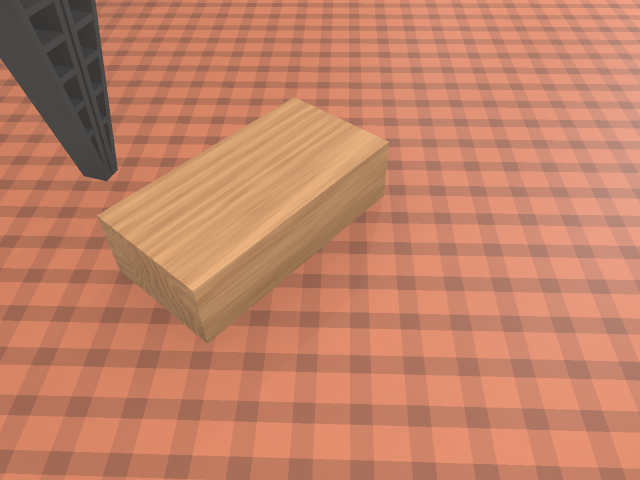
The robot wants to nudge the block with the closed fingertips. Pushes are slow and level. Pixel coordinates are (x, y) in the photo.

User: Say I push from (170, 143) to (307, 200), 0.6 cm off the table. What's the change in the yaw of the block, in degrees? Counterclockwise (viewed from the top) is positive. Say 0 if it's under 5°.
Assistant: -37
